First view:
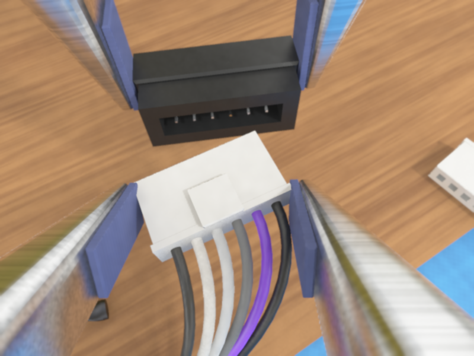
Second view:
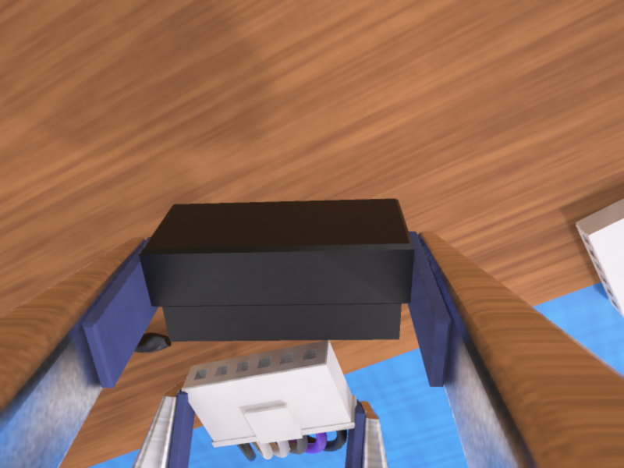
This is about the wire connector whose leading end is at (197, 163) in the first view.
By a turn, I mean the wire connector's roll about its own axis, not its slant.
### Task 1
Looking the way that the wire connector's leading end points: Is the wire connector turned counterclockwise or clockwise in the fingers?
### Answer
Counterclockwise
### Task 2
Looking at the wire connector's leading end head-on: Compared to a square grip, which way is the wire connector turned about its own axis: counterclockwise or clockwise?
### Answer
Clockwise
